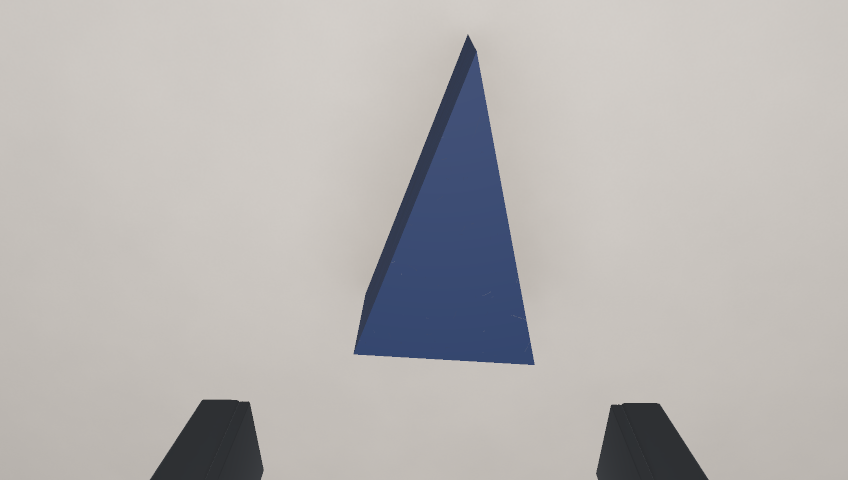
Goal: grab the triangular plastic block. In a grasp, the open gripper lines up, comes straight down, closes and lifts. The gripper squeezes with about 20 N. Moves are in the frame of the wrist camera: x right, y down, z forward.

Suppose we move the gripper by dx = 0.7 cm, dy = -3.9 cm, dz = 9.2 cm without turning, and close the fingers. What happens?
It's held firmly, and lifts cleanly.

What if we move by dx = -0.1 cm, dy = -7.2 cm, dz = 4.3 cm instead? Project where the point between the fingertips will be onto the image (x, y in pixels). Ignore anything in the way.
(422, 103)

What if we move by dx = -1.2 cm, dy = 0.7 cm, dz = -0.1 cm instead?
(363, 478)

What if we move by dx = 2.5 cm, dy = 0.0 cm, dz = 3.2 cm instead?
(530, 388)

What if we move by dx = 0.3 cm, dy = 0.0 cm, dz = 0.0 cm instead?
(447, 437)

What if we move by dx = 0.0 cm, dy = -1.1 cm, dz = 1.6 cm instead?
(428, 358)

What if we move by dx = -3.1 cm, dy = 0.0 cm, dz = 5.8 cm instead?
(323, 363)
